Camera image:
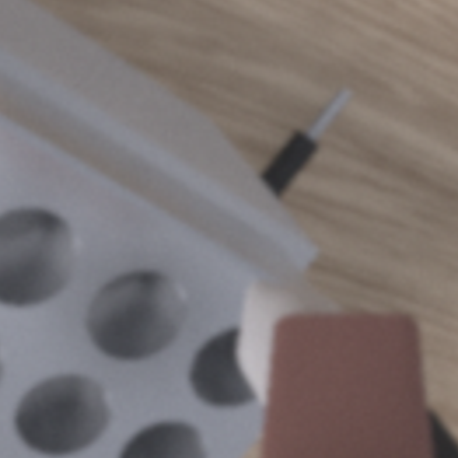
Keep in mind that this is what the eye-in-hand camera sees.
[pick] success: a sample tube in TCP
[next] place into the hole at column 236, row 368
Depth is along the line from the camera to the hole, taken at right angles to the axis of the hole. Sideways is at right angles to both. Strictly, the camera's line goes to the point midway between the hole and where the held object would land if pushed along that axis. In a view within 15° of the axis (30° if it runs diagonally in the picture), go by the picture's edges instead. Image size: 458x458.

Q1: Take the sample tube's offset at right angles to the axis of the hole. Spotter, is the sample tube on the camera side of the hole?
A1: Yes
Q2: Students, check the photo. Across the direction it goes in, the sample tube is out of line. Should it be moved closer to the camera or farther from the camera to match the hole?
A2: Farther
